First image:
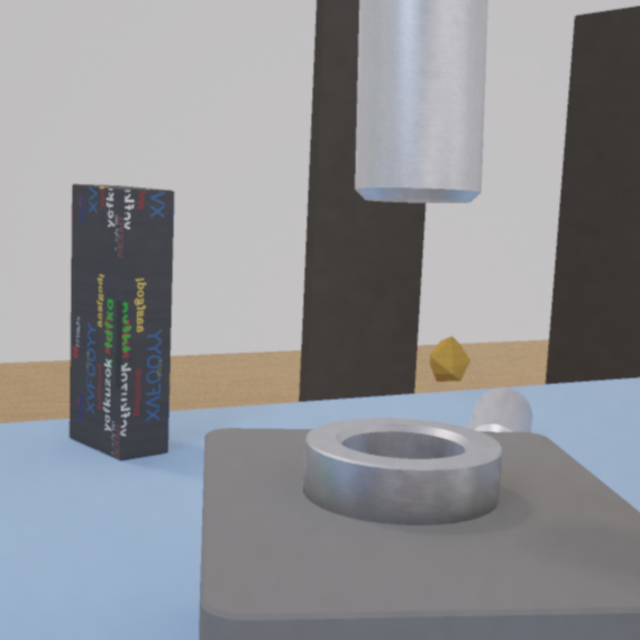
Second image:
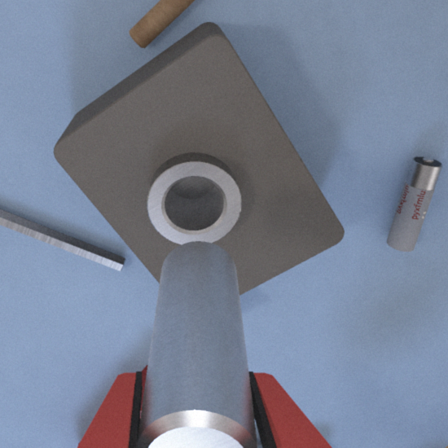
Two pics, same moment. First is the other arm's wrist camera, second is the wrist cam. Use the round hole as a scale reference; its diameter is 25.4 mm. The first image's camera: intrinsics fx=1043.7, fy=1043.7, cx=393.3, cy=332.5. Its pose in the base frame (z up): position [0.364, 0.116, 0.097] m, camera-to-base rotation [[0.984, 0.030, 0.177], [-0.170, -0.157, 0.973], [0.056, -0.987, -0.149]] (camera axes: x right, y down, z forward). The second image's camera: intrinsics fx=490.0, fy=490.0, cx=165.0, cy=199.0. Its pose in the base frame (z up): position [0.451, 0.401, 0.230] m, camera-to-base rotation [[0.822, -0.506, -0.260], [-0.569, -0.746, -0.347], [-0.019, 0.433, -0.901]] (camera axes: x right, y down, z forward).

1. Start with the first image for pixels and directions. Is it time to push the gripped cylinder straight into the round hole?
No. Tilt the gripped cylinder's tail end 3 degrees toward the viewer, pivoting on its tip. Then slide it straight in.
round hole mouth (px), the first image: (404, 440)
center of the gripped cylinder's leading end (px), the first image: (418, 201)
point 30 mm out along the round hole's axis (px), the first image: (412, 294)
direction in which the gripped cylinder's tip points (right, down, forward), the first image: [-0.03, 1.00, 0.09]
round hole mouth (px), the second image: (194, 206)
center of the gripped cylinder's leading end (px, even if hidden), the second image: (198, 271)
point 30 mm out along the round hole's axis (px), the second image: (196, 242)
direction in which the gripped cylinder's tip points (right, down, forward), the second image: [0.07, -0.40, 0.92]
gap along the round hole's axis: 49 mm
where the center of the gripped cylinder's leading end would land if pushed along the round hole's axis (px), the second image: (193, 206)
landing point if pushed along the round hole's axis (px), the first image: (403, 440)
